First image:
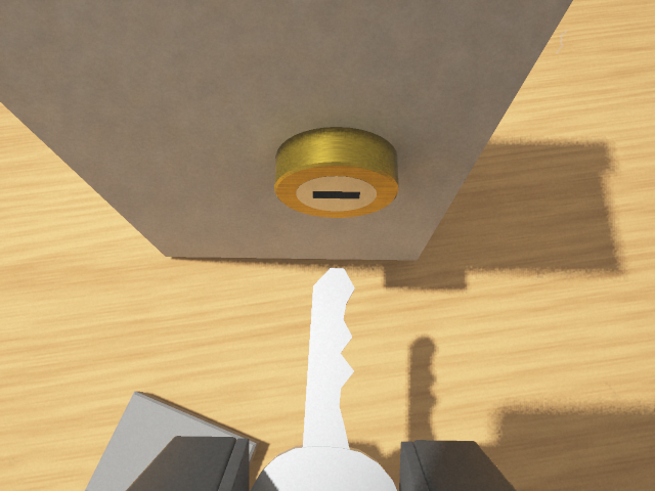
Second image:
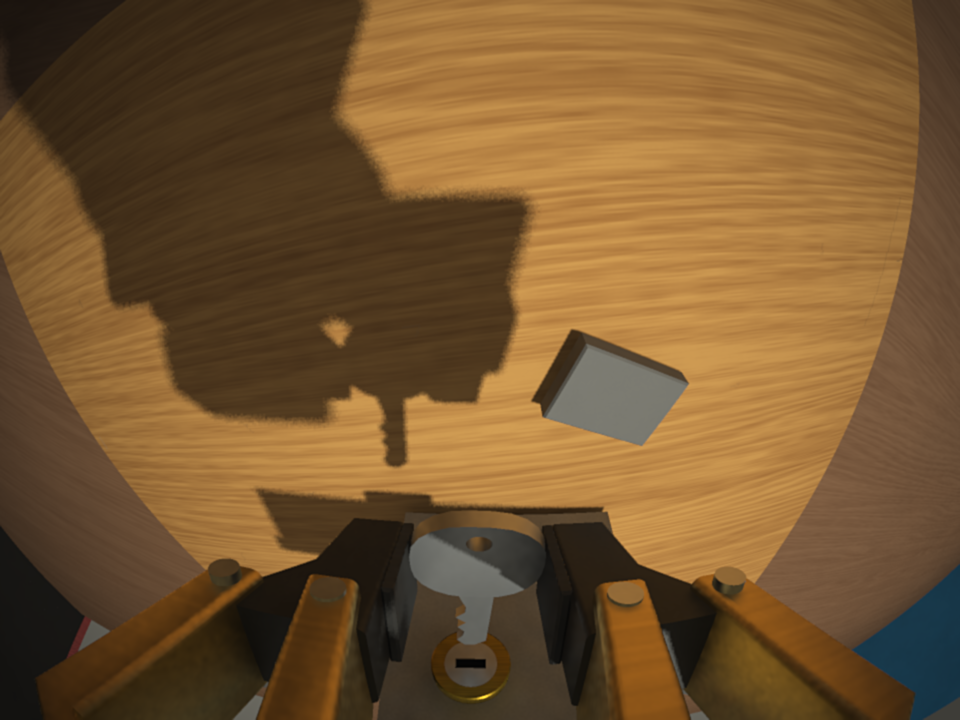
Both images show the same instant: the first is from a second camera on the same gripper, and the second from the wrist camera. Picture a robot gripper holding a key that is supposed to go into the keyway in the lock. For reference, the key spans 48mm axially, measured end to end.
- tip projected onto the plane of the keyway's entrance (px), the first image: (337, 201)
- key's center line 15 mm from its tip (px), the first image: (332, 366)
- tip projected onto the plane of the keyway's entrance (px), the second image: (469, 654)
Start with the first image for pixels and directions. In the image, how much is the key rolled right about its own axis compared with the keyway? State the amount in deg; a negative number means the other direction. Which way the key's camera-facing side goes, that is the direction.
0
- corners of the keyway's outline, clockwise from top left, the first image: (312, 190), (360, 191), (359, 198), (312, 198)
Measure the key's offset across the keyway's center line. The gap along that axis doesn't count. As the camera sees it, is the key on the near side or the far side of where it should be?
the far side
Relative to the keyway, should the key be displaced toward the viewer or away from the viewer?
Toward the viewer
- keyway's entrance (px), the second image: (470, 663)
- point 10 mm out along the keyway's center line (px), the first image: (335, 252)
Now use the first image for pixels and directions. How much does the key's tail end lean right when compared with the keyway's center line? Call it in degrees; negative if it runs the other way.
-2
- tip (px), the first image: (337, 270)
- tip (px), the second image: (469, 640)
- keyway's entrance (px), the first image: (336, 194)
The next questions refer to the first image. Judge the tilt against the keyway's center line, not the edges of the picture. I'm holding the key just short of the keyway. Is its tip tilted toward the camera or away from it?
Toward the camera.
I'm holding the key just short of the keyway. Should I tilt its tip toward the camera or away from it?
Away from the camera.
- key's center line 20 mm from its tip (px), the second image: (473, 604)
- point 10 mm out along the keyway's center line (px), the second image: (470, 652)
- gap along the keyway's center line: 12.1 mm
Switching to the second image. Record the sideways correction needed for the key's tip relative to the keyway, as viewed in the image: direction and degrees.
Right, 2°
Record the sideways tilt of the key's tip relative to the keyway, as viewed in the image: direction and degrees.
Left, 2°
